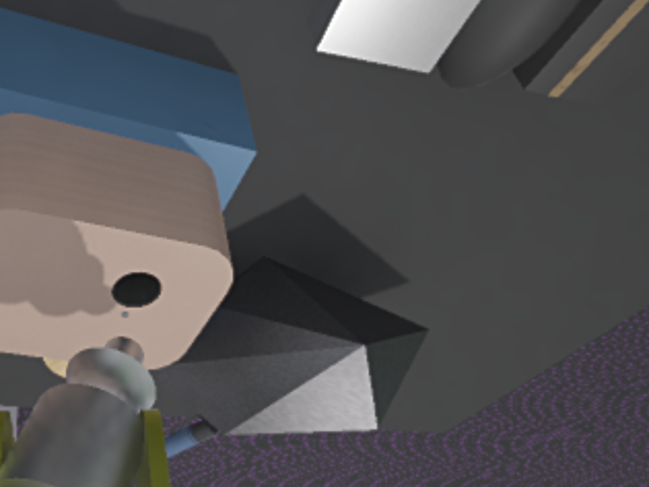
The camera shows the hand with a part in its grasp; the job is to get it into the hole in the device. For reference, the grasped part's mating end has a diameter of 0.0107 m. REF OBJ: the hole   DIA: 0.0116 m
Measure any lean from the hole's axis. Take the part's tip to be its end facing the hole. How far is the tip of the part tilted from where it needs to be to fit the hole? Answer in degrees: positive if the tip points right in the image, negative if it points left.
+19°
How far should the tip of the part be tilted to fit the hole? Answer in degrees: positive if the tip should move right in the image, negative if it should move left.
-19°
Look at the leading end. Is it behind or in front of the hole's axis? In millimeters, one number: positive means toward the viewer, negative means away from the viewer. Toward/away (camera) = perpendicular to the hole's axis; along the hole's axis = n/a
-7
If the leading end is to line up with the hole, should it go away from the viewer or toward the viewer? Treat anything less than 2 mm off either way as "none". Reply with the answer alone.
toward
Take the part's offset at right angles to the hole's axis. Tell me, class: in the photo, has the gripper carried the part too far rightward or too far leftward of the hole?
It has carried it too far leftward.
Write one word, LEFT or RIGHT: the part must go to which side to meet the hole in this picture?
RIGHT
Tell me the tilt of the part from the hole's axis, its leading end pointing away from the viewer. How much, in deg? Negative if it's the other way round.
+15
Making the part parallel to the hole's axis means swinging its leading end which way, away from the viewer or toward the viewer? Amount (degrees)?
15 degrees toward
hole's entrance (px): [136, 290]
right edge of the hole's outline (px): [159, 288]
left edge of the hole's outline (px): [113, 293]
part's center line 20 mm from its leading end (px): [100, 407]
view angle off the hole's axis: 47 degrees
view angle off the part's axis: 43 degrees
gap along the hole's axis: 13 mm
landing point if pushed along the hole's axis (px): [122, 312]
